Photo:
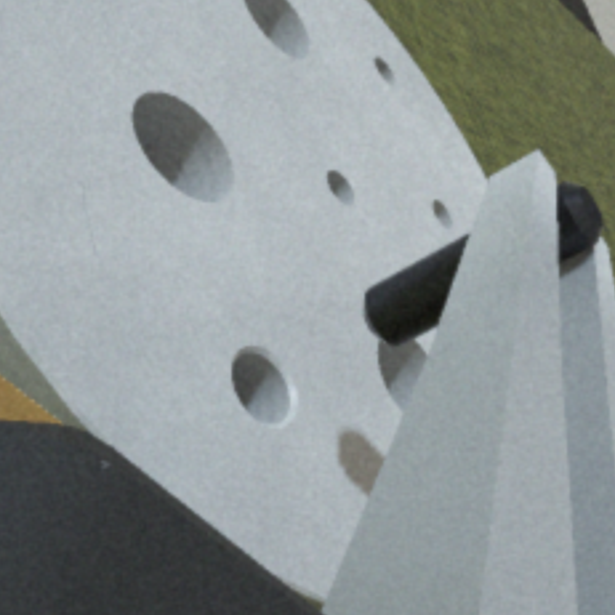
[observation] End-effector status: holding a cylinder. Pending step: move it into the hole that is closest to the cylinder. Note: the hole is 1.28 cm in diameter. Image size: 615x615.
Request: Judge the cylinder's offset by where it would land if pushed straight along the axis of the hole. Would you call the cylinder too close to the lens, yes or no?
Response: No
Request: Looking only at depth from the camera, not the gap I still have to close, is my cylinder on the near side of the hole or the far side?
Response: It's on the far side.
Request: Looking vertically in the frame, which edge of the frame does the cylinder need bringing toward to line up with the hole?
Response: The bottom edge
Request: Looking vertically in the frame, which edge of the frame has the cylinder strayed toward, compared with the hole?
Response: The top edge
